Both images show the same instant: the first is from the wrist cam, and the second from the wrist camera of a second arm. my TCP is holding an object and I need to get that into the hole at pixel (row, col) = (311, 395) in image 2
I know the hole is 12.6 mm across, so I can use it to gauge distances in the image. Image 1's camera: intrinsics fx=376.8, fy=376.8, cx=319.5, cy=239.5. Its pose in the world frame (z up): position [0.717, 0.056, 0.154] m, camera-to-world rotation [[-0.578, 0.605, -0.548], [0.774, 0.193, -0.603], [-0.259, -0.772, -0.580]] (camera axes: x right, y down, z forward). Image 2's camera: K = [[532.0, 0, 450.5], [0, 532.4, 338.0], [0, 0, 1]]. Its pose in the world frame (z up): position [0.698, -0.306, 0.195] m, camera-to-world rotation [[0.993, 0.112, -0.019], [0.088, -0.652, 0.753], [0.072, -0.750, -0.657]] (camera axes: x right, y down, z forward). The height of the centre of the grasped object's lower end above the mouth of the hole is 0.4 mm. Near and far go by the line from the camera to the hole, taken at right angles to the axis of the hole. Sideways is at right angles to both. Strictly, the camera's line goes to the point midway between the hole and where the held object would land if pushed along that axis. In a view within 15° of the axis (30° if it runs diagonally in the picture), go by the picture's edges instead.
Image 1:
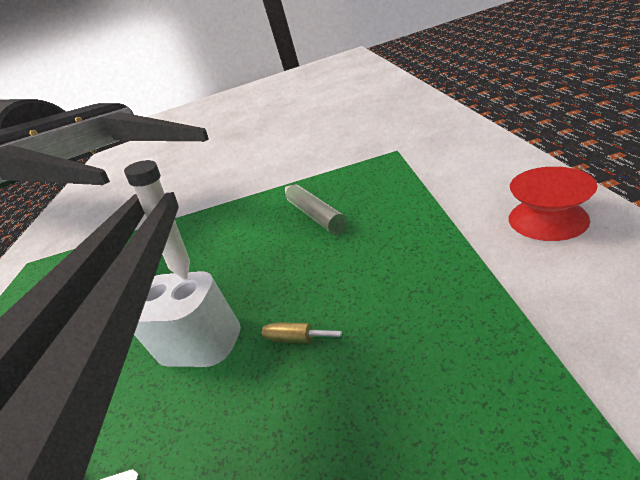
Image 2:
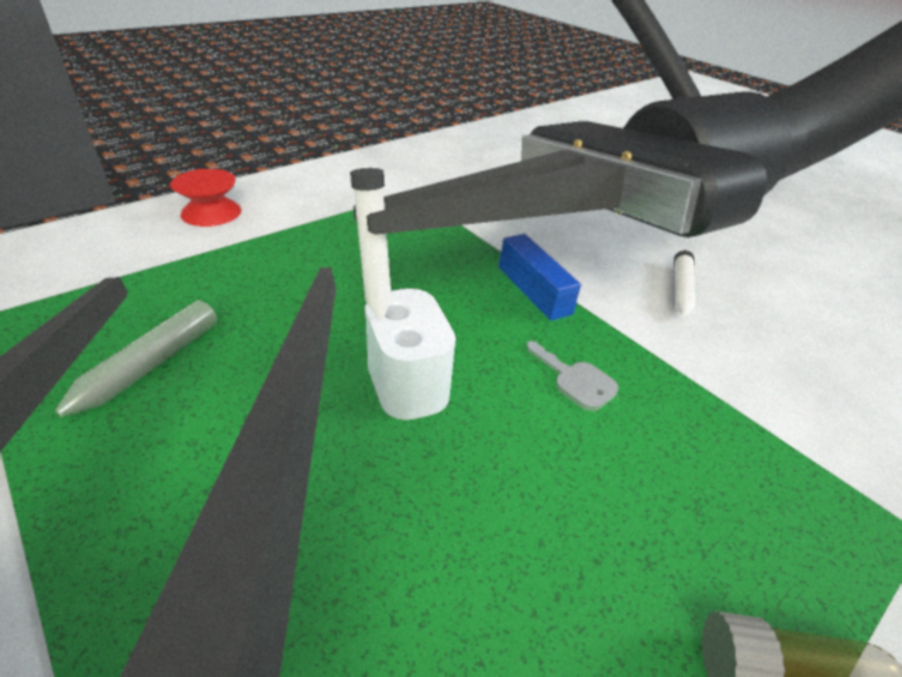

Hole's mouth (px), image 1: (184, 289)
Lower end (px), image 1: (184, 277)
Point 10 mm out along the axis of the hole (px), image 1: (175, 275)
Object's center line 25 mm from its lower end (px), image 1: (170, 241)
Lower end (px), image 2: (380, 319)
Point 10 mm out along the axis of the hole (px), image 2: (396, 293)
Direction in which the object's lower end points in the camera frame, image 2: [0.01, 0.86, 0.52]
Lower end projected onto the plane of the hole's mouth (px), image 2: (380, 319)
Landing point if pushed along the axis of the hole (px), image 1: (185, 278)

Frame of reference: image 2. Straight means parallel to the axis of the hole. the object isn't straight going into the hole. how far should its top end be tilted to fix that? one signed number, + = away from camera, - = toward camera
-10.5°

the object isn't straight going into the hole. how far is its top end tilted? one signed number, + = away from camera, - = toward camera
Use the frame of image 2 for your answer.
+10.5°

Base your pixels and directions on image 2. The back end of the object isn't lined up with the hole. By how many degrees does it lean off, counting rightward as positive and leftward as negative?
-3.7°

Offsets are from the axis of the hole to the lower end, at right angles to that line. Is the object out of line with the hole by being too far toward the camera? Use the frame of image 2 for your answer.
Yes

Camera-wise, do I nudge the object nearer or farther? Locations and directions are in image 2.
farther

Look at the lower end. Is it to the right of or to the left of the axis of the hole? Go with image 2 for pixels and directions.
Left

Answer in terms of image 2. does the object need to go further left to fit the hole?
no

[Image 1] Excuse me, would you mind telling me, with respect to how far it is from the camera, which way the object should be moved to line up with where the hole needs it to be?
Nearer the camera
